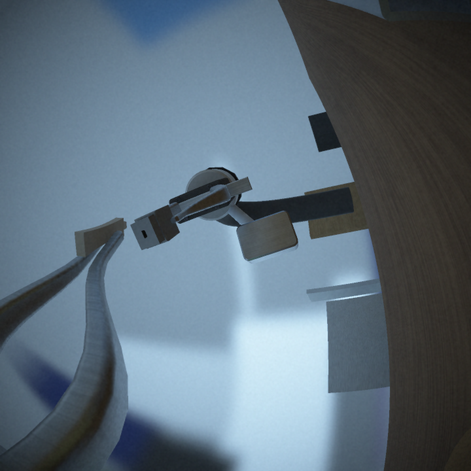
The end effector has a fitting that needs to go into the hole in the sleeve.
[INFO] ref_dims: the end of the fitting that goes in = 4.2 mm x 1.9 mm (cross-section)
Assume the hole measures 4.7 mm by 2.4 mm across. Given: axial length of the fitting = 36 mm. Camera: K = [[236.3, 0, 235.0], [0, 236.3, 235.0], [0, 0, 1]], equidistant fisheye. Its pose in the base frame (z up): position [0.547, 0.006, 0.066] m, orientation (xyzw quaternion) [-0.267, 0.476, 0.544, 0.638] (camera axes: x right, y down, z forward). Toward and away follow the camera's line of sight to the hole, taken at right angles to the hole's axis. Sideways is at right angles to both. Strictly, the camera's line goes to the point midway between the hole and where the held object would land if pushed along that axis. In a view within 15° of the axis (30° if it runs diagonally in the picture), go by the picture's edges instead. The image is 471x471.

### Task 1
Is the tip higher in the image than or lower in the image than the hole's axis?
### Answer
higher
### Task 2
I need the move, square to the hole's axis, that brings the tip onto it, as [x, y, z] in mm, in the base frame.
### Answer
[-7.5, 5.0, 1.8]
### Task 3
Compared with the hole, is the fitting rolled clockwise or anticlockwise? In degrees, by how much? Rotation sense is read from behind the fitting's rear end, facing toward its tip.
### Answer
Hard to tell from this view: somewhere between 34° clockwise and 4° anticlockwise. I'd look again from closer, or from another side.
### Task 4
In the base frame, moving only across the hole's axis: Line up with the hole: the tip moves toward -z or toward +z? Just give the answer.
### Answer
+z
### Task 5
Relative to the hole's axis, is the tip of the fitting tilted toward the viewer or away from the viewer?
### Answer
away
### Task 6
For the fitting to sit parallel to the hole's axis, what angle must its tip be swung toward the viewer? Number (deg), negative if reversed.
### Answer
+11
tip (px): (125, 224)
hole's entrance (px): (144, 234)
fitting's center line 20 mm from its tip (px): (103, 233)
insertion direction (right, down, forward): [0.17, -0.30, 0.94]
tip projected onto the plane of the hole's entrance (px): (141, 217)
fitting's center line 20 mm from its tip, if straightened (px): (98, 238)
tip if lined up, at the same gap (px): (129, 243)
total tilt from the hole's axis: 11°
